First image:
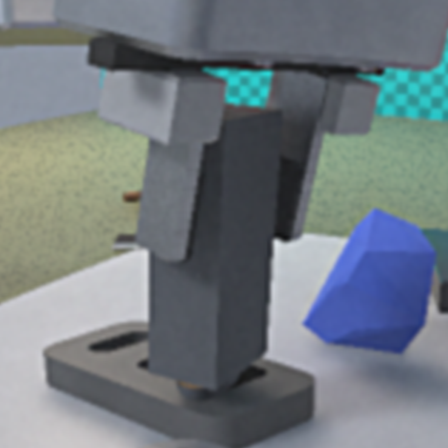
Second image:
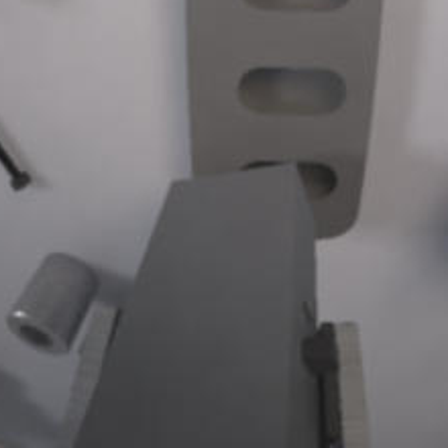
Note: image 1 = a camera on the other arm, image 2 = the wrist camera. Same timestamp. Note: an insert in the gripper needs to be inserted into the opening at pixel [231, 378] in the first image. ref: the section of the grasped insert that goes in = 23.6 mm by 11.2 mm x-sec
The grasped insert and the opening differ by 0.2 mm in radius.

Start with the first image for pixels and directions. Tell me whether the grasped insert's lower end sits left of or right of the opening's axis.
Left
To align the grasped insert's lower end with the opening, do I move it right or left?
Right
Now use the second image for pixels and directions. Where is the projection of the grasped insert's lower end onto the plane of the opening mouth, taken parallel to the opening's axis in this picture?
(247,183)
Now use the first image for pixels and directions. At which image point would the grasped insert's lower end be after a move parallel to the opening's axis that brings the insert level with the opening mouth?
(209,388)
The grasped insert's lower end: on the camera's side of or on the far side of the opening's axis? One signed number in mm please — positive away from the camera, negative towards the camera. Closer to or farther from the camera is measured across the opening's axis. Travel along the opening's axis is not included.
-7.6
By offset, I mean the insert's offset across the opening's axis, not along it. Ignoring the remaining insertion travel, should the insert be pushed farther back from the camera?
Yes.
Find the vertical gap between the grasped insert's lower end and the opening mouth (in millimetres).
0.7 mm
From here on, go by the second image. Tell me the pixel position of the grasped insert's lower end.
(247,185)
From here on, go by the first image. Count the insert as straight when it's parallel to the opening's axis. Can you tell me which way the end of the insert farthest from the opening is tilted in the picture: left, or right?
Right
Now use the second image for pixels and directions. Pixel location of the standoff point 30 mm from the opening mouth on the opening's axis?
(285,270)
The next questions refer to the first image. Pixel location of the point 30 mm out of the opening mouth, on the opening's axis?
(230,273)
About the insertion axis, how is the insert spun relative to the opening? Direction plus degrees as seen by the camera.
CCW 16°
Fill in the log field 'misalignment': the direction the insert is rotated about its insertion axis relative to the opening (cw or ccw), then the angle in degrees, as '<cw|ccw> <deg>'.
ccw 16
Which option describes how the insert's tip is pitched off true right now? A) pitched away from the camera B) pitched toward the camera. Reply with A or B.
A
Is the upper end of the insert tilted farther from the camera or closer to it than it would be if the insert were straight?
closer
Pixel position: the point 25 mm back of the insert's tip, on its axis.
(211,299)
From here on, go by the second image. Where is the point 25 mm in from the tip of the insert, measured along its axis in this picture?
(235,262)
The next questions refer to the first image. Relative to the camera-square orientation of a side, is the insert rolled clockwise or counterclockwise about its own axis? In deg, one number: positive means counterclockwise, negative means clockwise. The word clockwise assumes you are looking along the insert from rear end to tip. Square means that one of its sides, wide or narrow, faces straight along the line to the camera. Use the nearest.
-30
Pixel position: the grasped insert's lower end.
(209,386)
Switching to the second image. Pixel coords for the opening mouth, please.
(287,181)
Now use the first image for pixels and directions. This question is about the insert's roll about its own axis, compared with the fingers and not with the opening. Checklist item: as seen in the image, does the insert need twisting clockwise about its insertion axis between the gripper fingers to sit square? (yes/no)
Yes
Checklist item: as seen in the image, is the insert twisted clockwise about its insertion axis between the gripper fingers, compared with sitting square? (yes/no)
No
